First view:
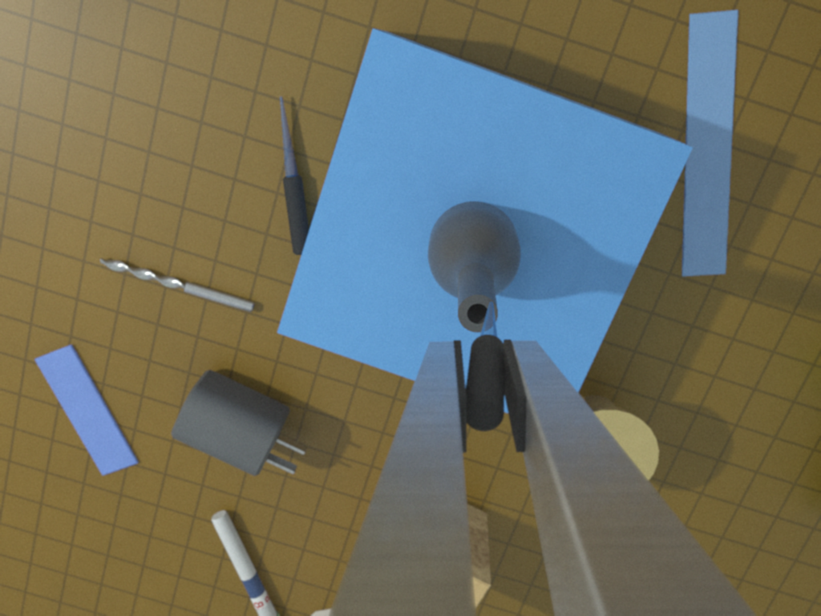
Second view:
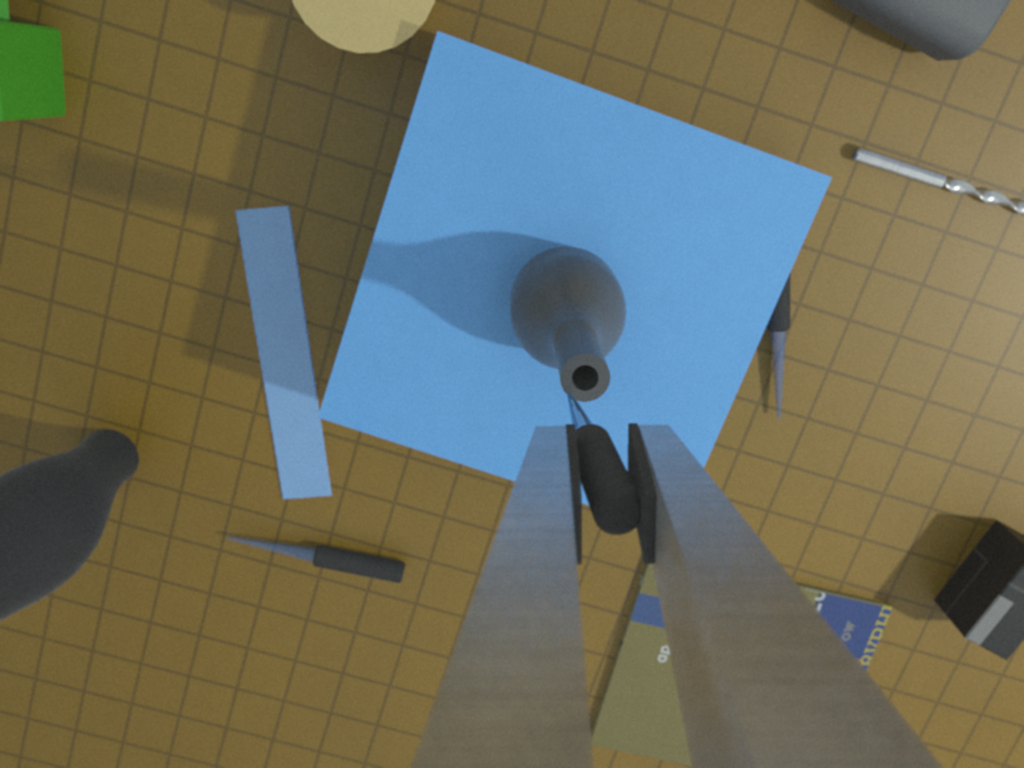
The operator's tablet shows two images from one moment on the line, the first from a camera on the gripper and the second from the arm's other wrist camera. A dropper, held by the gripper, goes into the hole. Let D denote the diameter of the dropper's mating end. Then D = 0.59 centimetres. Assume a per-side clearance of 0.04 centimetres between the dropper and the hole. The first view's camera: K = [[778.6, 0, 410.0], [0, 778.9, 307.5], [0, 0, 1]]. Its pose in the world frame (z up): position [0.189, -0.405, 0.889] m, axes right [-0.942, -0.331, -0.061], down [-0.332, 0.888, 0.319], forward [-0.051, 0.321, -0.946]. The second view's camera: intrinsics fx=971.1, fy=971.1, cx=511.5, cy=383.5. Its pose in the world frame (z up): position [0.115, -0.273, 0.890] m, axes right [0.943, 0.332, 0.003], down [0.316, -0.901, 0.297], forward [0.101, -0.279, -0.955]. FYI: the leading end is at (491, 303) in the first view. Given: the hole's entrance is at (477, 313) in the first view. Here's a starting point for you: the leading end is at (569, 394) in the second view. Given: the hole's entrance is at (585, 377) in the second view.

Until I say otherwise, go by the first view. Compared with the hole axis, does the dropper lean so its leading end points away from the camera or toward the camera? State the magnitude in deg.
toward, 1 degree
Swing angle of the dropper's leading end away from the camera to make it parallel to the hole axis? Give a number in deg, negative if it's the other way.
1
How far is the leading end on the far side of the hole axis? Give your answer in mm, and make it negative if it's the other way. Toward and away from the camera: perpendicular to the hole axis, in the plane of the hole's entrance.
-3.4
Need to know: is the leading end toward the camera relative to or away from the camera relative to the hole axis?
toward
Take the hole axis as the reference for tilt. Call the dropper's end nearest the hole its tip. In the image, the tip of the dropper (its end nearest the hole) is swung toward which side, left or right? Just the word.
right
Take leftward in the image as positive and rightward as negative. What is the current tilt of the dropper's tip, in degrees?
-4°
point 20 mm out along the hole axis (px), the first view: (479, 336)
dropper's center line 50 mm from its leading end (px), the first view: (486, 370)
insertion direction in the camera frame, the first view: [0.06, -0.32, 0.95]
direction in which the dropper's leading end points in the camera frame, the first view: [0.12, -0.34, 0.93]
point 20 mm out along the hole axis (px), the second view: (591, 403)
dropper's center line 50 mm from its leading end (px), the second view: (599, 465)
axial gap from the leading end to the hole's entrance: 1.1 mm
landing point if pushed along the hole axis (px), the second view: (568, 392)
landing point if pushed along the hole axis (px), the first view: (491, 302)
